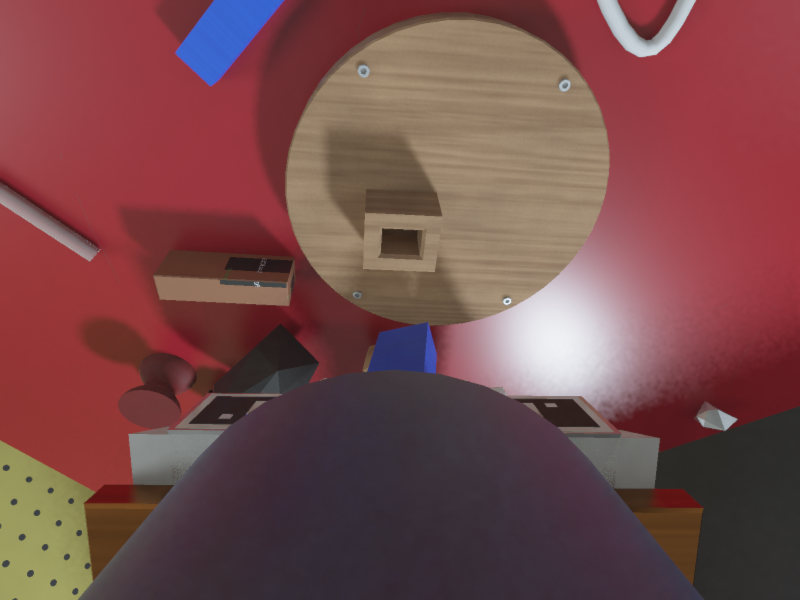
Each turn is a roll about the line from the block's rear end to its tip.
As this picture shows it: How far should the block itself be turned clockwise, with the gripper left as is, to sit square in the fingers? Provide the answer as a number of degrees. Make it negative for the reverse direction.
16

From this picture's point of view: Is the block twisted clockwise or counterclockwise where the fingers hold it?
Counterclockwise
